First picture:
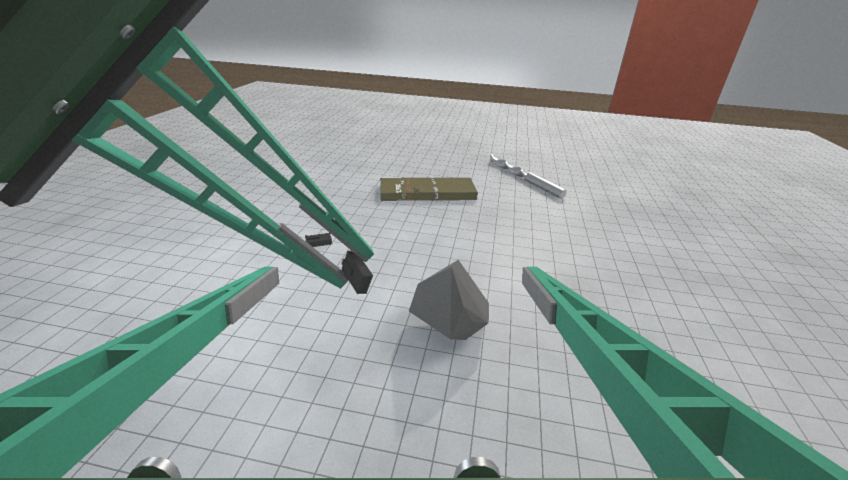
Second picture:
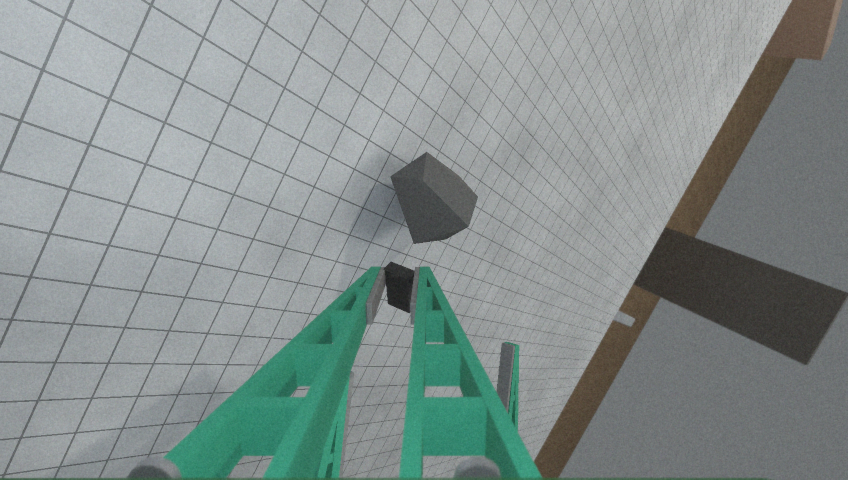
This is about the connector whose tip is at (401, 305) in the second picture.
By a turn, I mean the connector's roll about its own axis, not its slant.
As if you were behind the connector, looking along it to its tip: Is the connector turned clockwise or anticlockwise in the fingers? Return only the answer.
clockwise
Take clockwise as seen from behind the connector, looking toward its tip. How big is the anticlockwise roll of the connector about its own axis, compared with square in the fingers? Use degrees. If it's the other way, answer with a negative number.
-30
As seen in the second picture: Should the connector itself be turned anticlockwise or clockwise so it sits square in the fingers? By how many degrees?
anticlockwise, 30°
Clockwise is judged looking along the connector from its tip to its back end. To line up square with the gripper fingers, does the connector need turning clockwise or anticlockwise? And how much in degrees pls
clockwise, 30°
